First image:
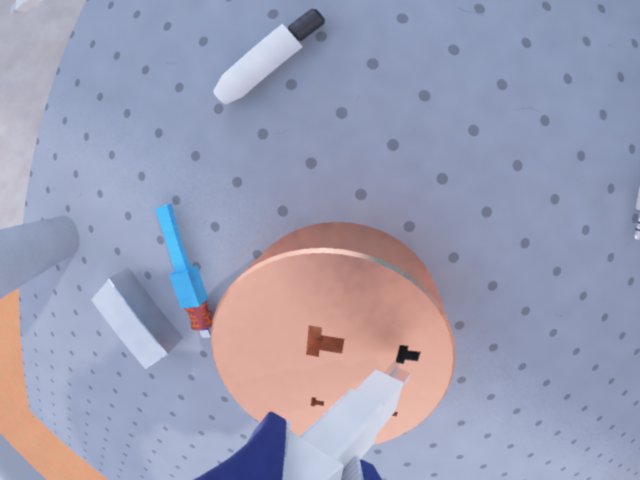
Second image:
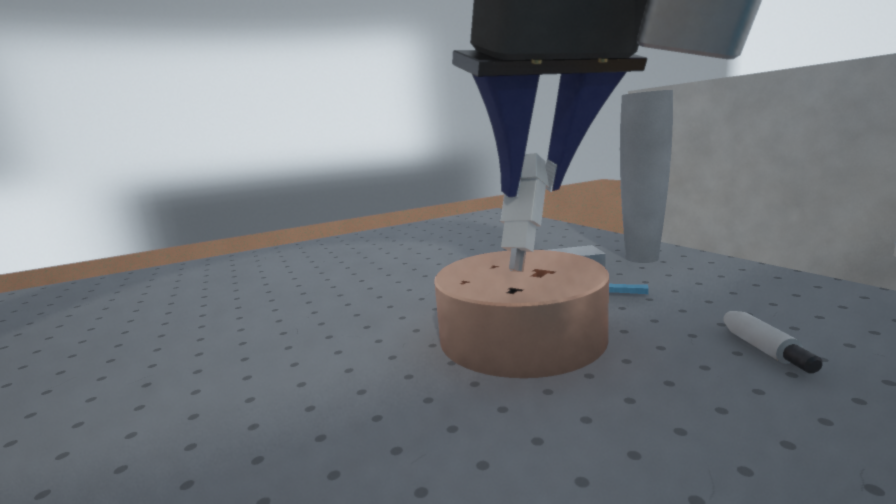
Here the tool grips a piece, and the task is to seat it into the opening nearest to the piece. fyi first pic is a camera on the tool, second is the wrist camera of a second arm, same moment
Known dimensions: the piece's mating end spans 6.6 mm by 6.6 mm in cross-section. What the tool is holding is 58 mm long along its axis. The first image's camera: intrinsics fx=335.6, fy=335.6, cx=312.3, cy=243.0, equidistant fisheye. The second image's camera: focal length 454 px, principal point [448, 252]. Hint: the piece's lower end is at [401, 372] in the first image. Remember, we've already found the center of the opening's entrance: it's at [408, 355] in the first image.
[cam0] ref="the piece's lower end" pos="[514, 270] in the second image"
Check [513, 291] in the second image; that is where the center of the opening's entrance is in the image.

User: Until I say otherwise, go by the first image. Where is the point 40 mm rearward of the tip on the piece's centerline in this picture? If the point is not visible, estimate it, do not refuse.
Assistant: [326, 454]
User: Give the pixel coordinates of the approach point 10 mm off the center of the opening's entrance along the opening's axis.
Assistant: [410, 372]
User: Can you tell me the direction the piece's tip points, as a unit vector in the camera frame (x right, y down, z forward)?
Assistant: [0.63, -0.26, 0.73]
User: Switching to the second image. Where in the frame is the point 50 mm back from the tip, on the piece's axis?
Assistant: [526, 174]
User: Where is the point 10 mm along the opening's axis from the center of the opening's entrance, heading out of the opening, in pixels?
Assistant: [512, 271]
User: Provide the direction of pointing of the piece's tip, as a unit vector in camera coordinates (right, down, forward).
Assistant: [-0.15, 0.97, -0.18]
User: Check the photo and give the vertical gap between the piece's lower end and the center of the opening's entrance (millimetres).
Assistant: 9.7 mm
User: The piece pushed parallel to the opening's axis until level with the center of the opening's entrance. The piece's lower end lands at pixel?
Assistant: [515, 289]
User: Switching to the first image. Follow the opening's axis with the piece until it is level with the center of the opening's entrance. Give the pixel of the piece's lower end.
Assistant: [400, 355]
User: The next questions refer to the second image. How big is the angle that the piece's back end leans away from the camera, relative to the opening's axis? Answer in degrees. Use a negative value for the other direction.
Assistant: 27
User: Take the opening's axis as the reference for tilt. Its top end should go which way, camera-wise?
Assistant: Toward the camera.
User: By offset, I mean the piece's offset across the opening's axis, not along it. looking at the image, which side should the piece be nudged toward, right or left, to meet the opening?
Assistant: left
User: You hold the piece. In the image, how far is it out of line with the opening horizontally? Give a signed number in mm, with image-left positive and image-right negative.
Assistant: -1.0 mm
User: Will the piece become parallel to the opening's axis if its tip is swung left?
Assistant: no
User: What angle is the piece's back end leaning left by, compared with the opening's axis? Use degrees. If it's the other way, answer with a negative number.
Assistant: -10
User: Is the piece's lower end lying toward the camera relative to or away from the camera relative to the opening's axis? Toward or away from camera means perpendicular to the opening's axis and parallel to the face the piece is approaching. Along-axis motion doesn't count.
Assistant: away
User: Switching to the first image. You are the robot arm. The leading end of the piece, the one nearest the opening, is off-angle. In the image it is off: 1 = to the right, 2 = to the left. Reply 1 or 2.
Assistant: 1
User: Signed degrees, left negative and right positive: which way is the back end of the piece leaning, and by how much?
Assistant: -28°
